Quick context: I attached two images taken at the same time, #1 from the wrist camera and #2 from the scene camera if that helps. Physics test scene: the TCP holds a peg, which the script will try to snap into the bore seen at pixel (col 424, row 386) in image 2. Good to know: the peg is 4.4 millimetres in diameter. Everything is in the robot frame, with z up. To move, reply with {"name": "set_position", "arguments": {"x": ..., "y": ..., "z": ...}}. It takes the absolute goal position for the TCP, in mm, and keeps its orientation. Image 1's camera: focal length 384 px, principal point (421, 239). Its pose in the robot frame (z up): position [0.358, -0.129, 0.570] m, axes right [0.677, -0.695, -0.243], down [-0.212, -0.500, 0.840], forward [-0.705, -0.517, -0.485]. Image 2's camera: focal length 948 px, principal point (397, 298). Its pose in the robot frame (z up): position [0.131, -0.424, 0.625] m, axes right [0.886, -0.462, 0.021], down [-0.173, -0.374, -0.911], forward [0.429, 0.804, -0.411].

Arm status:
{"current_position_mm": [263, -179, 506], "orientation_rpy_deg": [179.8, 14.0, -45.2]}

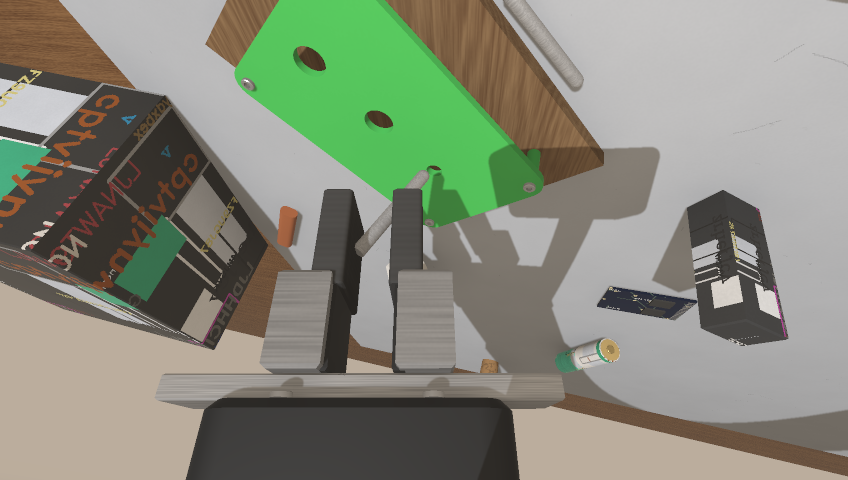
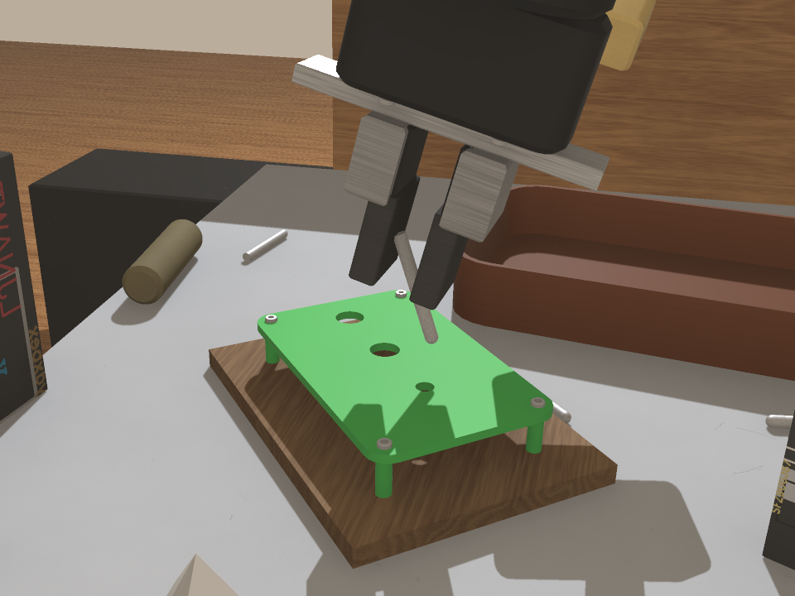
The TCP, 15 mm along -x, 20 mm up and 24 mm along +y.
{"name": "set_position", "arguments": {"x": 248, "y": -155, "z": 526}}

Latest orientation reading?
[179.8, 14.0, -45.2]

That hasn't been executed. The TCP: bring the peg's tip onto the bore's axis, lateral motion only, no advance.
{"name": "set_position", "arguments": {"x": 256, "y": -187, "z": 506}}
